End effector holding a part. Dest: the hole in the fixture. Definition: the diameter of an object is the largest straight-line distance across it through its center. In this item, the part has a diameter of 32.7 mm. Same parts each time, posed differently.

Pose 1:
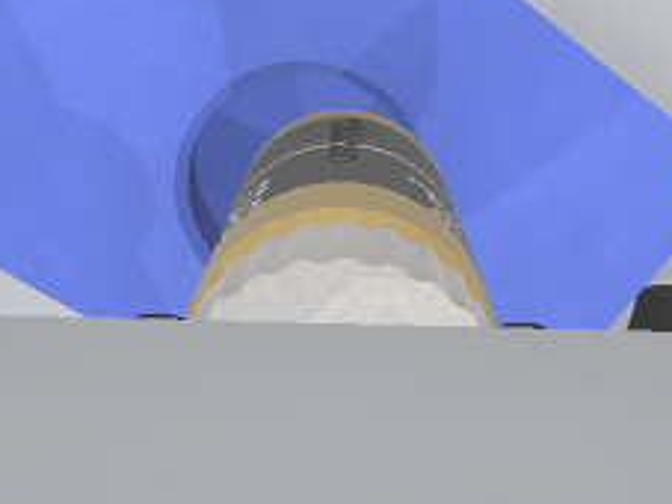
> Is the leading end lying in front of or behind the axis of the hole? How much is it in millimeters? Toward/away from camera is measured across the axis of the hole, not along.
Behind, 1 mm
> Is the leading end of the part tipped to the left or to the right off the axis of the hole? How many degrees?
Right, 2.6°
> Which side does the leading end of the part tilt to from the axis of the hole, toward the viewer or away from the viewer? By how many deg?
Away, 4.7°
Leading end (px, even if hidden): (344, 212)
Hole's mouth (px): (303, 193)

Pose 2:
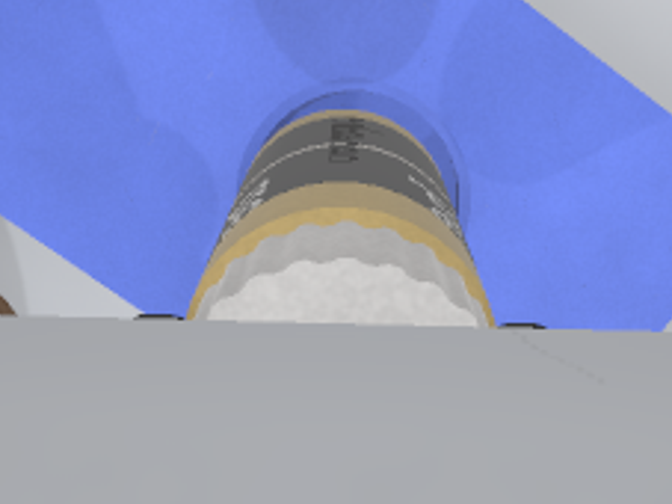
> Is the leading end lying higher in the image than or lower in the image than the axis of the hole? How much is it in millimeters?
0 mm
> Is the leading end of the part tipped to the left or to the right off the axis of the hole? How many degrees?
Left, 3.6°
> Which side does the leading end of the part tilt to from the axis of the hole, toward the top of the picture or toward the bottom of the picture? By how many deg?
Up, 8.5°
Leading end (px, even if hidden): (344, 212)
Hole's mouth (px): (352, 201)

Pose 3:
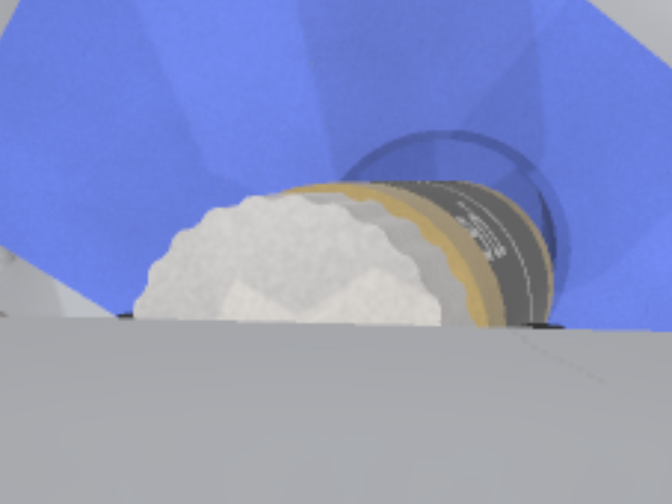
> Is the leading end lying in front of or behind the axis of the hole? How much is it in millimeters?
Behind, 2 mm
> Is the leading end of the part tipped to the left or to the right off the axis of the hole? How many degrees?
Right, 12.3°
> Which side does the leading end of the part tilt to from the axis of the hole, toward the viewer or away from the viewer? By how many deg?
Away, 16.4°
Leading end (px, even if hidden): (452, 284)
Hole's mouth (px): (441, 260)

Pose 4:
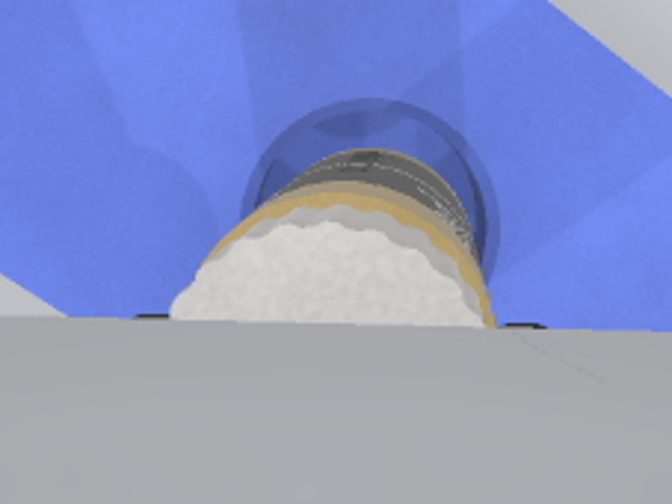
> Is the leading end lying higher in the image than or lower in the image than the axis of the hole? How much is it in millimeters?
Lower, 2 mm
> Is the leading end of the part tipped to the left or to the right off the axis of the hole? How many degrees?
Right, 4.3°
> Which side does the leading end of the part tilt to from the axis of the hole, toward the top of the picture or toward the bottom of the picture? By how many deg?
Down, 0.1°
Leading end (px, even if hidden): (370, 250)
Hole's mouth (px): (370, 234)

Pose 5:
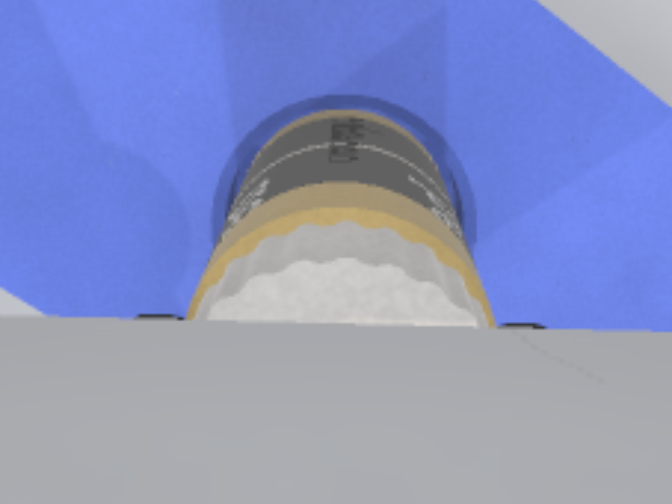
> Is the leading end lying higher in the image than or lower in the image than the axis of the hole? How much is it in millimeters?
Higher, 3 mm
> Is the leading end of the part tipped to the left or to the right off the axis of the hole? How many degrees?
0.0°
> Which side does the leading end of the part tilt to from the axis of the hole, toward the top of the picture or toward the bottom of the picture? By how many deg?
0.0°
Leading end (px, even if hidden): (344, 212)
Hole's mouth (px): (344, 231)

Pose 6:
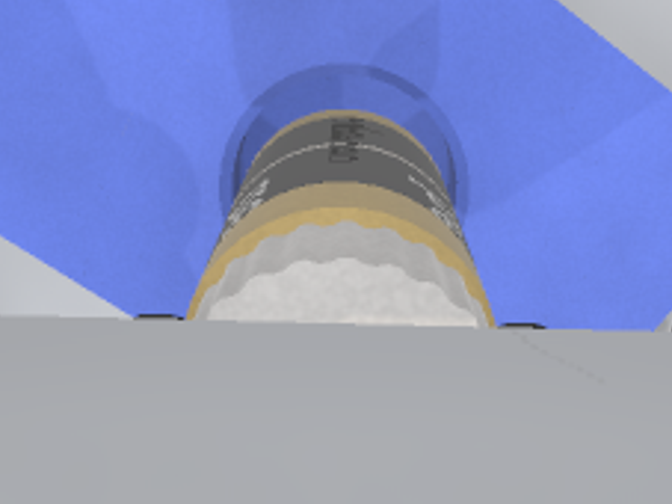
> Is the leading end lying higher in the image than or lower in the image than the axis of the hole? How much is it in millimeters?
0 mm
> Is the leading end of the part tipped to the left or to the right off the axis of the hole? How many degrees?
0.0°
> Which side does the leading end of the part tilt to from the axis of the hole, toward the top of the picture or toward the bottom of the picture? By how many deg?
0.0°
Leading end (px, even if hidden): (344, 212)
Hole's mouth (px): (344, 194)

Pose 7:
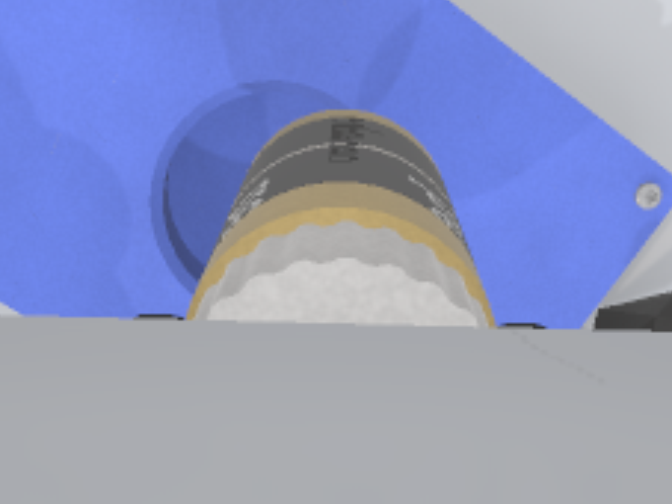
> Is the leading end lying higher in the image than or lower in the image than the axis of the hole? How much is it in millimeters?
Higher, 2 mm
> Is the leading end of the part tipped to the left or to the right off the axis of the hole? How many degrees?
Right, 6.3°
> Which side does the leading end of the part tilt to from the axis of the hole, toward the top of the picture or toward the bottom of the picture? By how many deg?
Up, 3.1°
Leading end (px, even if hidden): (344, 212)
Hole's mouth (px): (275, 208)

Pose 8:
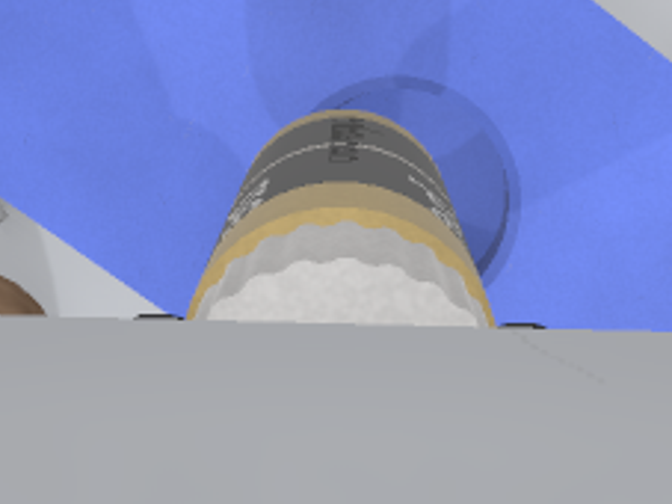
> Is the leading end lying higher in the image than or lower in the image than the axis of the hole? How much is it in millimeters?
Higher, 1 mm
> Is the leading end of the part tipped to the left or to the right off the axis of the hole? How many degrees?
Left, 6.0°
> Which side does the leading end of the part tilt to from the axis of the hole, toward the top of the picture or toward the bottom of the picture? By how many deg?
Up, 6.3°
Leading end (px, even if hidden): (344, 212)
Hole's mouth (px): (395, 206)
